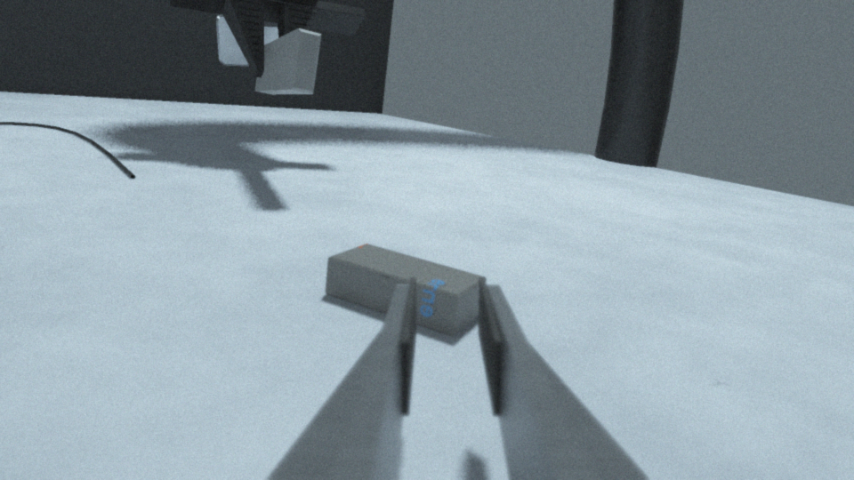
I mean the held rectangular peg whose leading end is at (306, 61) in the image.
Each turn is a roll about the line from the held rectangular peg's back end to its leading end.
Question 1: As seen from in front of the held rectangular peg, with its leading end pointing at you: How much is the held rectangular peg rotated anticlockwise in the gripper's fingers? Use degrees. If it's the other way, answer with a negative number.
-5
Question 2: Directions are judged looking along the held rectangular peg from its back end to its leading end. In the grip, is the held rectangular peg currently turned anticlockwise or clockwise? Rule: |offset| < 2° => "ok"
Anticlockwise
